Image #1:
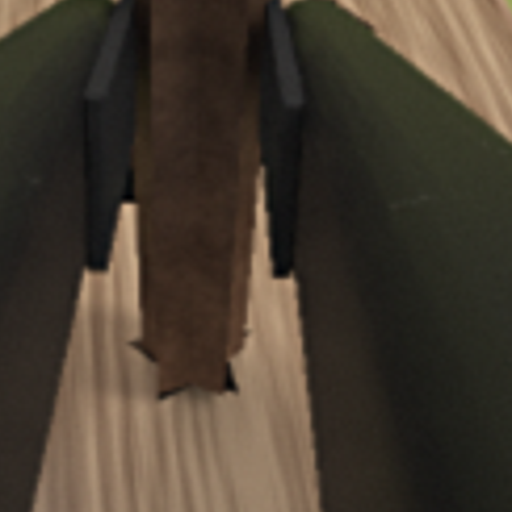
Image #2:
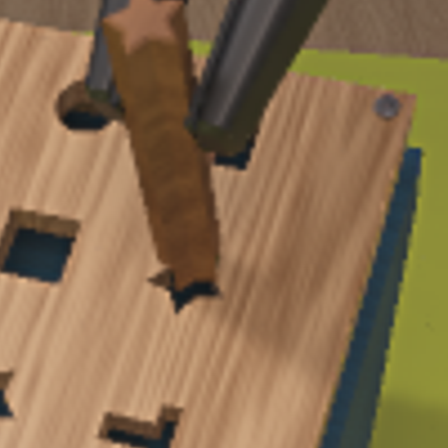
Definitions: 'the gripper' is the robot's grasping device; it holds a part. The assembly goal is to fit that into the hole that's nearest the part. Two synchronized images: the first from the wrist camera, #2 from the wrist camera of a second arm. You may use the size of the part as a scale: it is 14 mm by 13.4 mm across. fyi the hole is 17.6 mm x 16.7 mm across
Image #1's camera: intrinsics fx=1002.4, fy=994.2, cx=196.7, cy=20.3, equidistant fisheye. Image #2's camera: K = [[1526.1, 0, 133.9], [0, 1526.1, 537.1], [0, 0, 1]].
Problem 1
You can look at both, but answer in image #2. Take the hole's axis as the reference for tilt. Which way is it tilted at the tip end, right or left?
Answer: right
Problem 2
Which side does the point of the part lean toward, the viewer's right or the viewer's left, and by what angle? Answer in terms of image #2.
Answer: The viewer's right, 2°
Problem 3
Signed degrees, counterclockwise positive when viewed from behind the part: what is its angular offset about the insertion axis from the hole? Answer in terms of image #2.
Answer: -8
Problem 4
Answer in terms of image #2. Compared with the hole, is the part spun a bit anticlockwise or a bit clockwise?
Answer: clockwise
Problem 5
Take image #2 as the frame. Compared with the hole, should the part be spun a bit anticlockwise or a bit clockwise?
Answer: anticlockwise
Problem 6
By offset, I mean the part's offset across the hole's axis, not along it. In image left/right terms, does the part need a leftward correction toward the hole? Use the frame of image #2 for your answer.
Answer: Yes
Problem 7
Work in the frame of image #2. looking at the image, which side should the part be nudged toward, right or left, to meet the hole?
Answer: left
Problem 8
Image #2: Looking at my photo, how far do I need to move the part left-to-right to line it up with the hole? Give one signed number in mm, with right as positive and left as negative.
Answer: -1.3 mm
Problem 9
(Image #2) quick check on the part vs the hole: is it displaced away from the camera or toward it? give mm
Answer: away from the camera, 2.2 mm
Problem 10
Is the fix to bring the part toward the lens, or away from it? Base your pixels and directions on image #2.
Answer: Toward the lens, 2.2 mm.
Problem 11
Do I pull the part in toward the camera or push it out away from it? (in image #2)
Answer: Pull it in toward the camera, 2.2 mm.
